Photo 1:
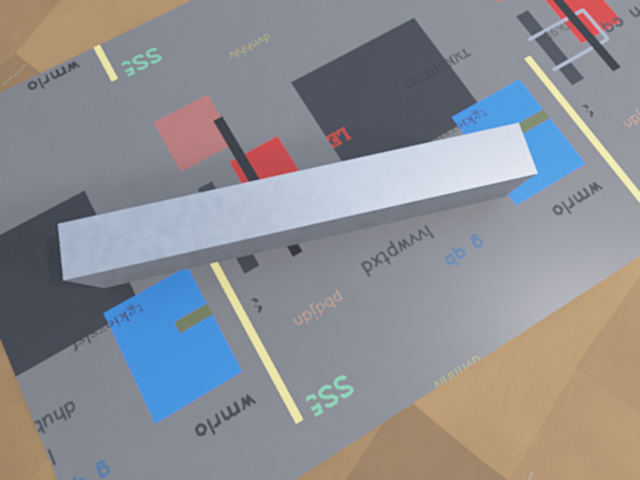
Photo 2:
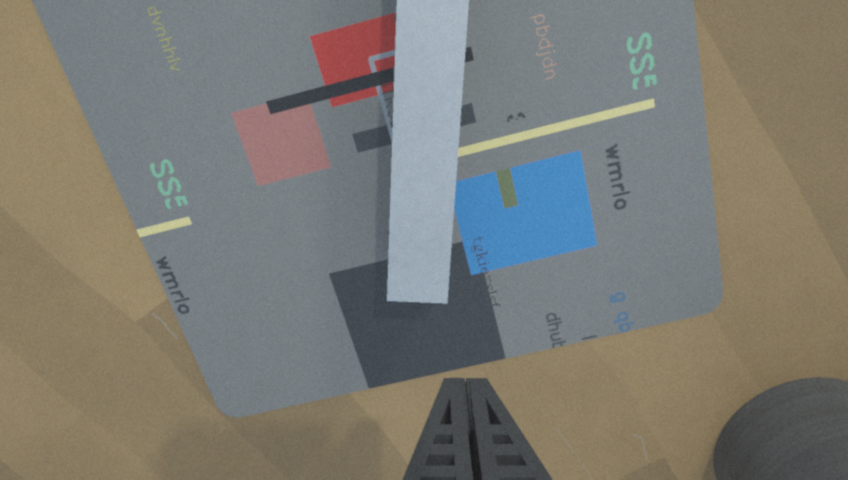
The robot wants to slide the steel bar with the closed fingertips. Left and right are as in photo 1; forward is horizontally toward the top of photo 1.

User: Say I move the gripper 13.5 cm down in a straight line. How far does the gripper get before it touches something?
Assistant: About 10.3 cm
